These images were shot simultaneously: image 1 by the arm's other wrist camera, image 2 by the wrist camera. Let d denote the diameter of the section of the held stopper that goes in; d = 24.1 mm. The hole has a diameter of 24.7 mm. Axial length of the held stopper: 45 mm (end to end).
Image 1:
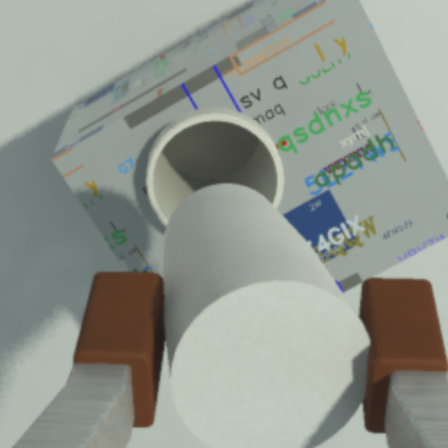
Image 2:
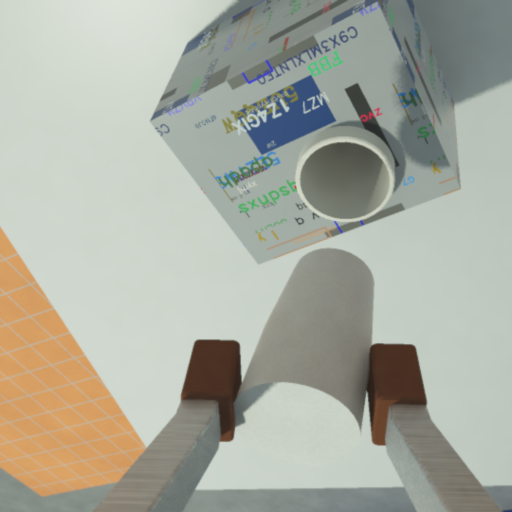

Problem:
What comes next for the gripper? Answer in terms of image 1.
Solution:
Tilt the held stopper's back end 5° to the left and 3° nearer to the camera, pivoting on its tip. Move the held stopper 1.4 mm further from the camera. Then push it straight in.

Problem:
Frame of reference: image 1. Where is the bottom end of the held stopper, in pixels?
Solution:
(224, 240)

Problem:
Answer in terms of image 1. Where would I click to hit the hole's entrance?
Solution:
(215, 182)

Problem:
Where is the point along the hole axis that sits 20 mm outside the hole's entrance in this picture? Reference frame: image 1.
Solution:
(219, 213)

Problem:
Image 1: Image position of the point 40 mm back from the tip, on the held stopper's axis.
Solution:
(266, 357)

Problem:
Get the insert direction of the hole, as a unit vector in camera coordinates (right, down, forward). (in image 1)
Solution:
[-0.08, -0.40, 0.92]

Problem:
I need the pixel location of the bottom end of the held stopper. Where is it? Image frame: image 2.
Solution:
(333, 281)

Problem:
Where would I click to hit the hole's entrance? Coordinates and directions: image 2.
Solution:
(344, 182)

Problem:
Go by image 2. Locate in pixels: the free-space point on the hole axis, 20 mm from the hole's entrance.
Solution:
(339, 228)

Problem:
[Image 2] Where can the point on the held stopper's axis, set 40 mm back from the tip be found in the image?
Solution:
(299, 409)

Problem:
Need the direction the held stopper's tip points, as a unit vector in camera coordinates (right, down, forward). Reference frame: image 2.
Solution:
[0.20, -0.72, 0.67]

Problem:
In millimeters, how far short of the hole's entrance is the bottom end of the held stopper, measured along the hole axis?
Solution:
38.5 mm

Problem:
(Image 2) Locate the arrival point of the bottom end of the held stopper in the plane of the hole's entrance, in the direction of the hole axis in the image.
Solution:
(344, 186)

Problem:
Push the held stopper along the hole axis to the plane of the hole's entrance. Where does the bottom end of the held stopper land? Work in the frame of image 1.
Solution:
(215, 175)
